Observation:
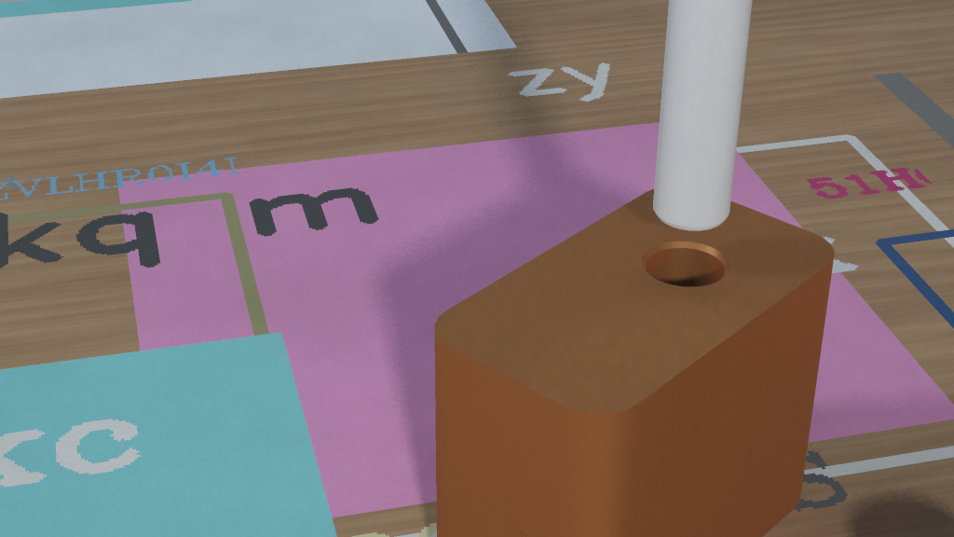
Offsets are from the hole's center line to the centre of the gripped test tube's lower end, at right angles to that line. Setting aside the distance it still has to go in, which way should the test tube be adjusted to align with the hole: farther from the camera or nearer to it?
Nearer
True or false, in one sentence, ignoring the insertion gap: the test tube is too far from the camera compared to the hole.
True, it is too far from the camera.
